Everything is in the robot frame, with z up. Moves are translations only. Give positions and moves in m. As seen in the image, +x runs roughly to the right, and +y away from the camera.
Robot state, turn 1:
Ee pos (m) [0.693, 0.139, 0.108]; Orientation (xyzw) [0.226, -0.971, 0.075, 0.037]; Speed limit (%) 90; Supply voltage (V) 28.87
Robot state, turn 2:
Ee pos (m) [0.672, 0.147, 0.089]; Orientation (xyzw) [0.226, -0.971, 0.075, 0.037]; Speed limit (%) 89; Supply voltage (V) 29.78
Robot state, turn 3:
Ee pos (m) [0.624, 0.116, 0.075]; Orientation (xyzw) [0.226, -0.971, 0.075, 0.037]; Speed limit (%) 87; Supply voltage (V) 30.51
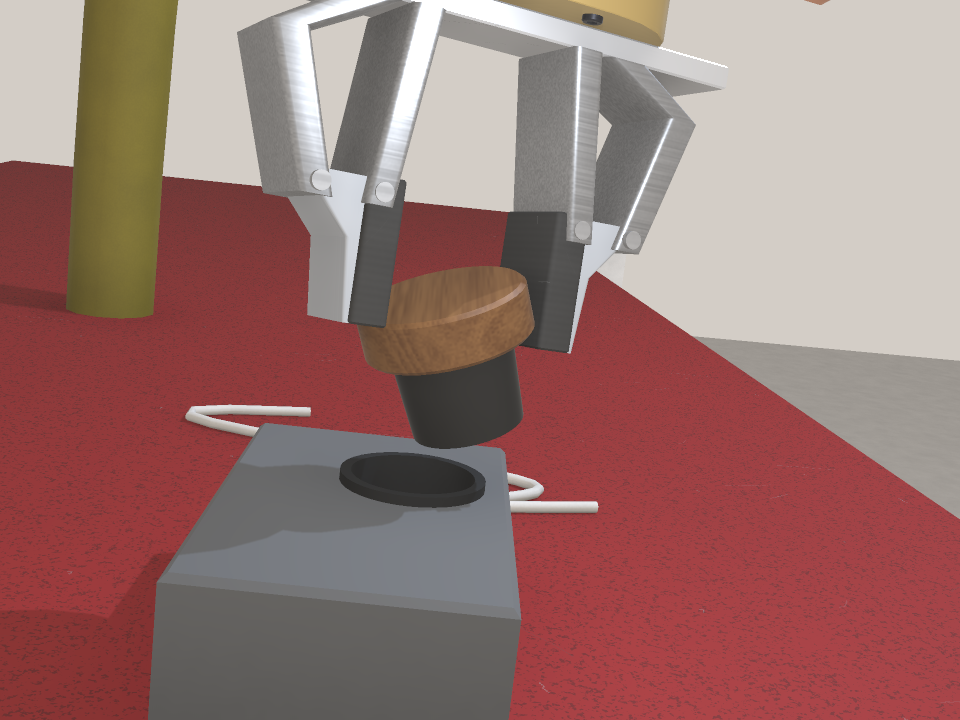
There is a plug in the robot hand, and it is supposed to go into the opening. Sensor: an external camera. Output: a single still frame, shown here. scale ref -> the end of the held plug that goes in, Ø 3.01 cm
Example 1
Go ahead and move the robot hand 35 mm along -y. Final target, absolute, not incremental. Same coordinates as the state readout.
[0.624, 0.081, 0.075]

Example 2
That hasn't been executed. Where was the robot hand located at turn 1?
[0.693, 0.139, 0.108]

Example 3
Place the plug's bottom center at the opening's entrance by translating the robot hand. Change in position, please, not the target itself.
[-0.012, -0.005, -0.013]
